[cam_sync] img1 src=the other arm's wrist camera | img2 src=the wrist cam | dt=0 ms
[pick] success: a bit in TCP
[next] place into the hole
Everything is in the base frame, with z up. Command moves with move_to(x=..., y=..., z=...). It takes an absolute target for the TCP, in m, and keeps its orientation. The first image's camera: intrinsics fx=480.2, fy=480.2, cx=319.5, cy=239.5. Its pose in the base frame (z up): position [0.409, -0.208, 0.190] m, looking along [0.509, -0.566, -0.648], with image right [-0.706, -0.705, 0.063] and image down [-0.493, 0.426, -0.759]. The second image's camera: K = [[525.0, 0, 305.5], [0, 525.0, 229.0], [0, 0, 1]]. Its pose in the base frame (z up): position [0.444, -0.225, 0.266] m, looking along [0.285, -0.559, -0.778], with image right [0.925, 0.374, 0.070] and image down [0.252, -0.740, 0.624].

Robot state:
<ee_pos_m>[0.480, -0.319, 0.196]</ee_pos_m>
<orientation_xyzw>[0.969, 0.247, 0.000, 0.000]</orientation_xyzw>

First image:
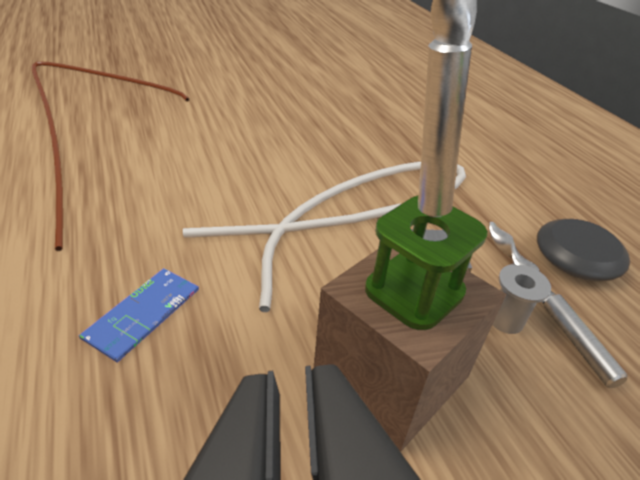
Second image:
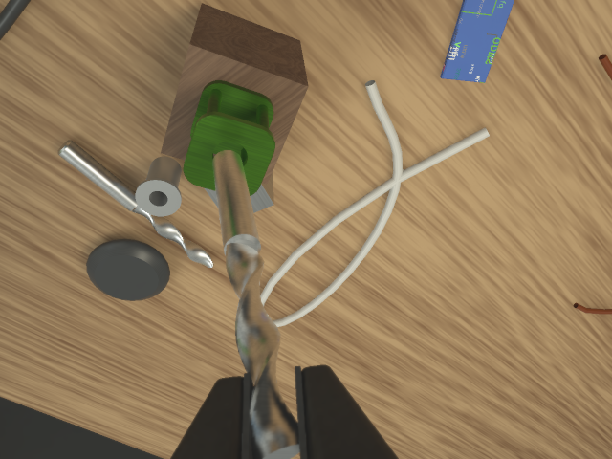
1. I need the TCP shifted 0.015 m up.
move_to(x=0.480, y=-0.319, z=0.211)
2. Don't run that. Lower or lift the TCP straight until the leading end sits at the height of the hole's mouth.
move_to(x=0.480, y=-0.319, z=0.185)
